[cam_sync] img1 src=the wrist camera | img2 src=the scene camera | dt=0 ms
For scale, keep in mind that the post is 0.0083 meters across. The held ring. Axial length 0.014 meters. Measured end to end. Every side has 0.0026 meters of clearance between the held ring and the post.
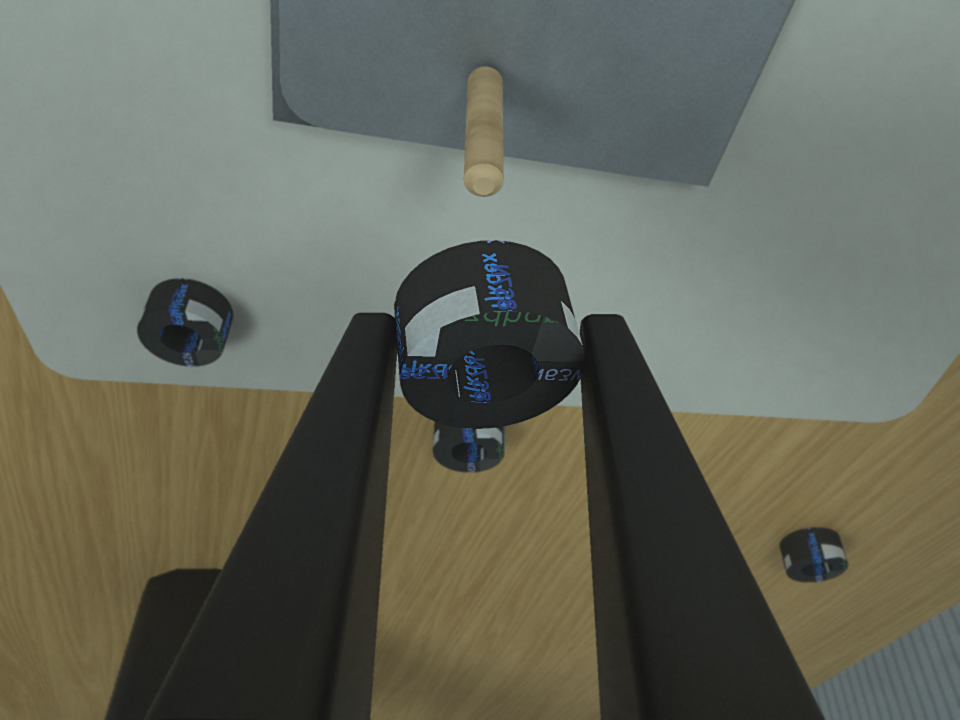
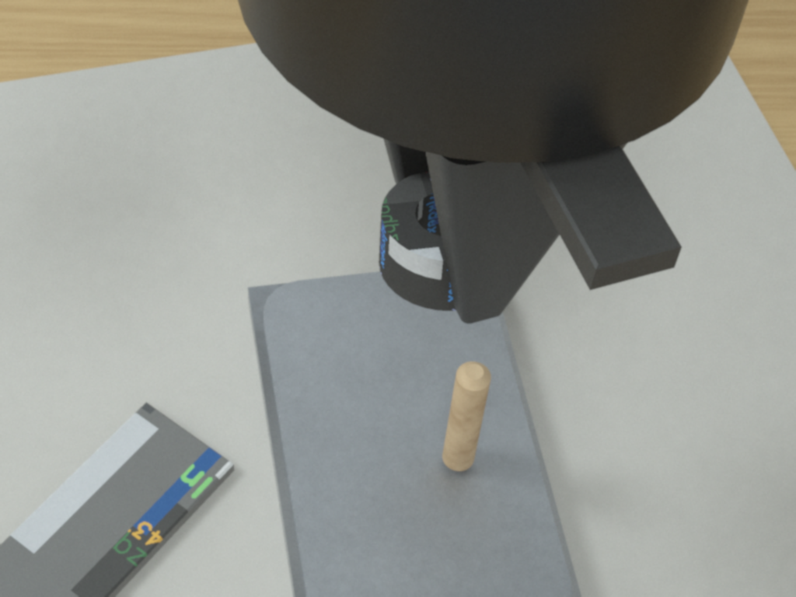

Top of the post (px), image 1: (483, 186)
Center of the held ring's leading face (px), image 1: (480, 304)
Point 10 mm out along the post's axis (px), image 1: (483, 217)
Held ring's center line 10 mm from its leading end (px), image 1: (489, 352)
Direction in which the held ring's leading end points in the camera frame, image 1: [-0.13, -0.77, 0.63]
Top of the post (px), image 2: (474, 371)
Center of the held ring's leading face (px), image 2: (444, 264)
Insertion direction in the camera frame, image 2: [-0.06, 0.59, 0.80]
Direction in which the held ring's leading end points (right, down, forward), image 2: [-0.04, 0.70, 0.71]
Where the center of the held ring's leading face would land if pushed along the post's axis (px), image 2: (426, 384)
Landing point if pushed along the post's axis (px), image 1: (483, 135)
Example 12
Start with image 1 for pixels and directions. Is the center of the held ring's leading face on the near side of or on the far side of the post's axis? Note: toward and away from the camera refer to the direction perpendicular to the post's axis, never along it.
Near side
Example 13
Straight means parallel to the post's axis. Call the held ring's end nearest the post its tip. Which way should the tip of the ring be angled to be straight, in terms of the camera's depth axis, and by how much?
Away from the camera, 2°
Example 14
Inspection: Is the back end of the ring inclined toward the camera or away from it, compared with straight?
The back end is inclined 2° away from the camera.
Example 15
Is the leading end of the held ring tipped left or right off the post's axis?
Left
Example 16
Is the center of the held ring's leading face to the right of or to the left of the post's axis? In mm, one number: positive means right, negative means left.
0
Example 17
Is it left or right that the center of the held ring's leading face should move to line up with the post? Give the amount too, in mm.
0 mm
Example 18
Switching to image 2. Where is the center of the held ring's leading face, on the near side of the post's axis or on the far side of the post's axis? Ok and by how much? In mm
Near side, 6 mm
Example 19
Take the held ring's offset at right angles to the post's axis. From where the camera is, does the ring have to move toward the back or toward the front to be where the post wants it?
back
